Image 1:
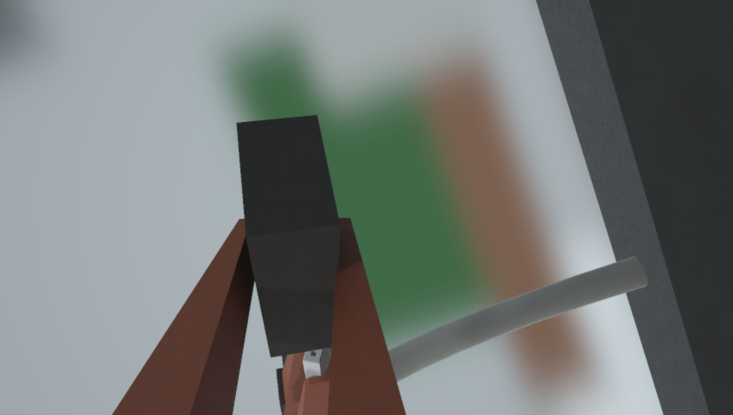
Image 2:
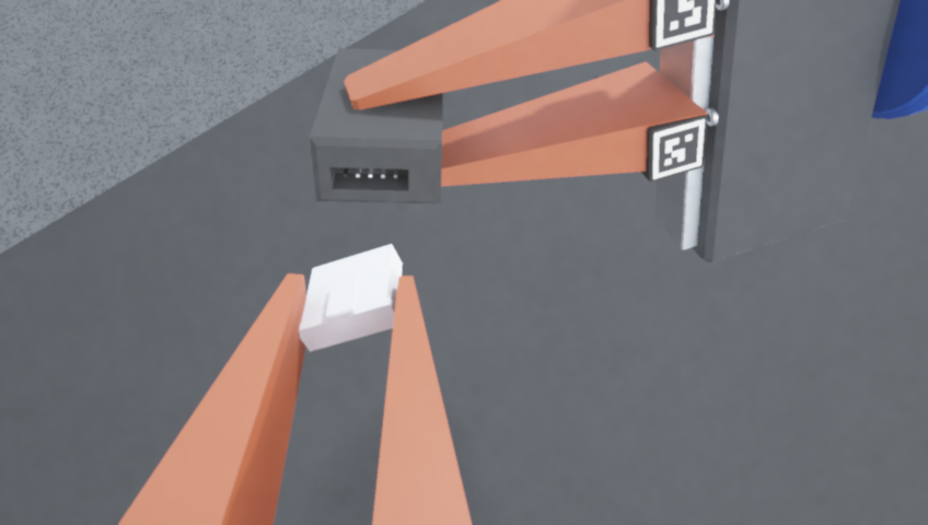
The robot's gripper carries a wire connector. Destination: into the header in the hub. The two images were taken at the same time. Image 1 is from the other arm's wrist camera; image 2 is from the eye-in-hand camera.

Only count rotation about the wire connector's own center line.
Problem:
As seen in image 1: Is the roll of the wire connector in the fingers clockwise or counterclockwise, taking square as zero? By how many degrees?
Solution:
Clockwise, 22 degrees

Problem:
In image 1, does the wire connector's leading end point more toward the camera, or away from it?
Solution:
Toward

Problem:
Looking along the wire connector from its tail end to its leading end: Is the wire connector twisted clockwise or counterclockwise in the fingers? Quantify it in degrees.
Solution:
Counterclockwise, 22 degrees

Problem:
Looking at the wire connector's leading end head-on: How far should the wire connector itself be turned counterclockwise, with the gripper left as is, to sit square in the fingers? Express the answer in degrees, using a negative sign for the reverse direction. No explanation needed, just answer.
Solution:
22

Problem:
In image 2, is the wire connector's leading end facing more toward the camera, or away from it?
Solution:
Away
